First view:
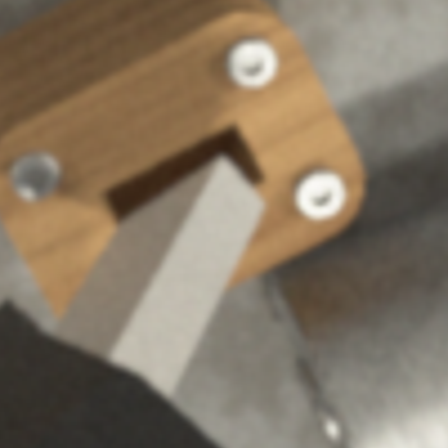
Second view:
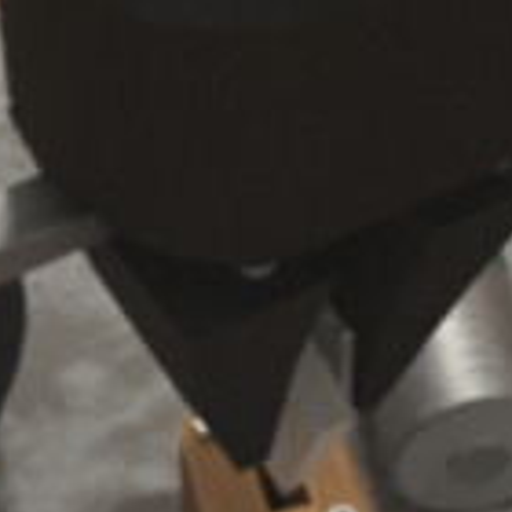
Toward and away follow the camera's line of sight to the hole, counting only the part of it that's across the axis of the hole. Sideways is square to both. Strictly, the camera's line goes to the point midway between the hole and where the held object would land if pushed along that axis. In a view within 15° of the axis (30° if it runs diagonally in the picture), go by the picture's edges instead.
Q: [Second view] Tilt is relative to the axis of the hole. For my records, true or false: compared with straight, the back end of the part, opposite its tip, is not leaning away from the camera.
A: True
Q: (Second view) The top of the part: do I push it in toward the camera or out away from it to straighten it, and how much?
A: Out away from the camera, 31 degrees
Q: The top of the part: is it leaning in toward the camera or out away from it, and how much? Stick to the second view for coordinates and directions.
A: In toward the camera, 31 degrees
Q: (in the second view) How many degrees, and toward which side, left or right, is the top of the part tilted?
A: 4 degrees, right
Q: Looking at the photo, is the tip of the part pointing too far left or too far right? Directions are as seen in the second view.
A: It's pointing too far left.
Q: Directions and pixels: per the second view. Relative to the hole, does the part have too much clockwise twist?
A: No.
